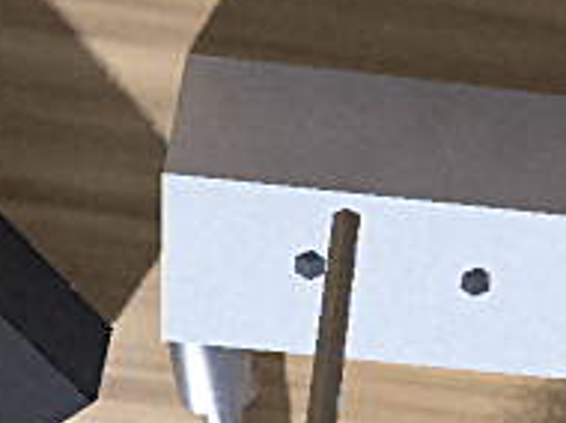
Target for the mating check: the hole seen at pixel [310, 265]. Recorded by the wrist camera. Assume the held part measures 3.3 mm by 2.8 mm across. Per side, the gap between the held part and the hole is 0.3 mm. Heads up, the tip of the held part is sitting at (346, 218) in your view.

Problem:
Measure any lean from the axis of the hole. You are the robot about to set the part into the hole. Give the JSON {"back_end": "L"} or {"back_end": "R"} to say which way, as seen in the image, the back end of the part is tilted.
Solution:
{"back_end": "L"}
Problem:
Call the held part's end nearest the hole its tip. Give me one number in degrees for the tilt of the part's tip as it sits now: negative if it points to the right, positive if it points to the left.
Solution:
-5°
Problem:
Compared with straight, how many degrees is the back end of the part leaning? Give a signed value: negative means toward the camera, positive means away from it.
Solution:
+16°
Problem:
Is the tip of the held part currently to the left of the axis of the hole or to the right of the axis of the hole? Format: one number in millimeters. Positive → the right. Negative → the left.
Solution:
4
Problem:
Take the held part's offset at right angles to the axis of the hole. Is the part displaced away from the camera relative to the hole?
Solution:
No
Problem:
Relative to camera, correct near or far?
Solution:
Far
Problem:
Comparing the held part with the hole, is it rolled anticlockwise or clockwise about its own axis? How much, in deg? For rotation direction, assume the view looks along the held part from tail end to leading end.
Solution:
Can't tell exactly from this view: somewhere between 5 degrees clockwise and 23 degrees anticlockwise. I'd look again from closer, or from another side.
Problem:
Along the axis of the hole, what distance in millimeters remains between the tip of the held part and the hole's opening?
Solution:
8 mm
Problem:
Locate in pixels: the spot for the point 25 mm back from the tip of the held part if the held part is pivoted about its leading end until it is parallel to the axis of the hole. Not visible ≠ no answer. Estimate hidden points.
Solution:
(348, 354)
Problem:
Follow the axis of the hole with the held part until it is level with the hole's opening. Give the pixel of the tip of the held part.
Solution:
(346, 180)
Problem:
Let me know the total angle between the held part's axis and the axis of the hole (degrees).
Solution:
17 degrees
